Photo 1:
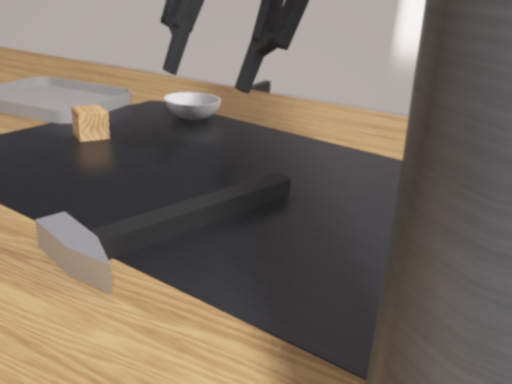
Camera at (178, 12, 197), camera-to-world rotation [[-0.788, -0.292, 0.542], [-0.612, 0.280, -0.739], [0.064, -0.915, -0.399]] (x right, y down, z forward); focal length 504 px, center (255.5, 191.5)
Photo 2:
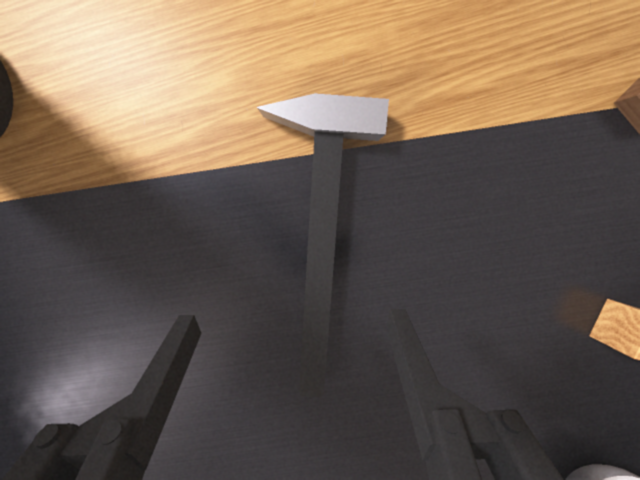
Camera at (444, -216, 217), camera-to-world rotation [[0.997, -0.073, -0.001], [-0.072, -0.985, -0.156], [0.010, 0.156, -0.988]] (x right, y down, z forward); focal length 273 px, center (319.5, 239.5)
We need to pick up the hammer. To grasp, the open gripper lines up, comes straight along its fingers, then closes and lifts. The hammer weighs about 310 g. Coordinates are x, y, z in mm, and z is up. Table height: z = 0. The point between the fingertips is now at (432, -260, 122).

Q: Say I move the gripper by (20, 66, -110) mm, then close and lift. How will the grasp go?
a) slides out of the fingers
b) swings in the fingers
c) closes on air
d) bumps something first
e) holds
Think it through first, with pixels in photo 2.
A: Open fingertips: (277, 168) and (373, 165)
Their height above the table: 12 mm
Way in: clear.
The fingers overlap it by 8 mm from their tips.
Width at the pads: 20 mm
Once gripped, the pads press on it about 5° from head-on.
Weight: about 310 g
Center of mass: (331, 140)
The pads can hold that.
Answer: e
